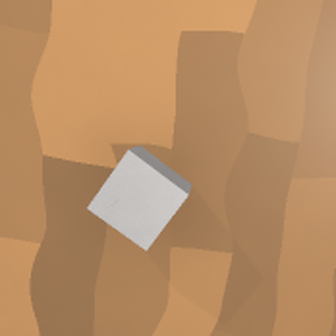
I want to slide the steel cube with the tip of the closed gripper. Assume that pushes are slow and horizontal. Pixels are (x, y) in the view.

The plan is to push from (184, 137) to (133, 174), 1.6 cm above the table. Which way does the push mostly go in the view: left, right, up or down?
left

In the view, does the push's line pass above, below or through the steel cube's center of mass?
Above it

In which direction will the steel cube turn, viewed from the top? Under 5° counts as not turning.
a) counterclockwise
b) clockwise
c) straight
a
